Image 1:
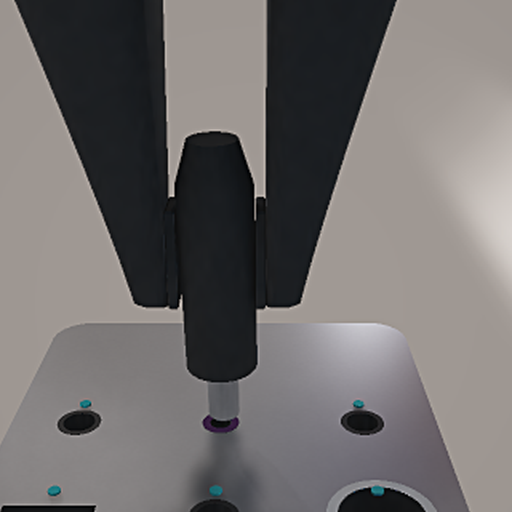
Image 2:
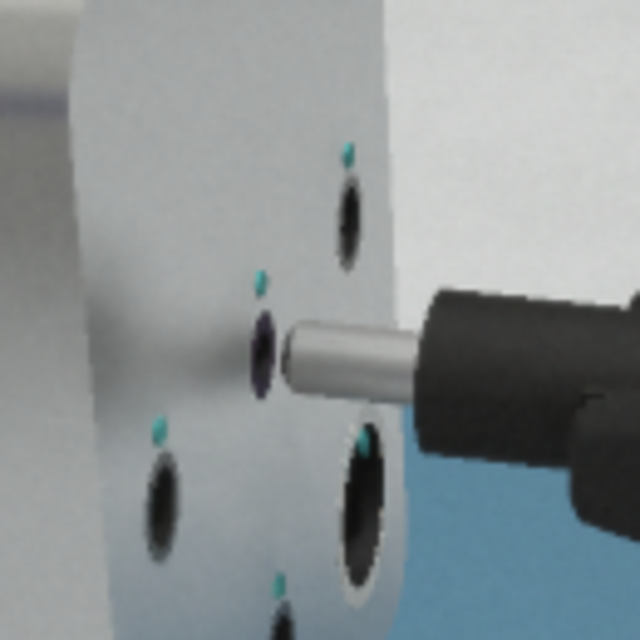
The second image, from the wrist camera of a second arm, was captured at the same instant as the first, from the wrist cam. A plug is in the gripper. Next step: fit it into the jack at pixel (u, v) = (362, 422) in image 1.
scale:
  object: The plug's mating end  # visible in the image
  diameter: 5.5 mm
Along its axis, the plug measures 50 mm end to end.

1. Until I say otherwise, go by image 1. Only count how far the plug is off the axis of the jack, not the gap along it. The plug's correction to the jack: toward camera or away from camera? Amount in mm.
Away from camera, 1.7 mm.

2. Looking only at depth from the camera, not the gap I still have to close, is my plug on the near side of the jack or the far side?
It's on the near side.

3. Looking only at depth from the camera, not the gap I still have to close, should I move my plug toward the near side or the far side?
Toward the far side.

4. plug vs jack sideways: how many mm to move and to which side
24.7 mm, right

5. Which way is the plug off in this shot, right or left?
It's off to the left.

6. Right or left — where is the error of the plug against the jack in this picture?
Left

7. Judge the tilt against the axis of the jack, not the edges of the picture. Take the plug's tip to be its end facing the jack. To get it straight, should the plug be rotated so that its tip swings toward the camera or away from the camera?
Toward the camera

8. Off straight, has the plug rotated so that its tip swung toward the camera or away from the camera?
Away from the camera
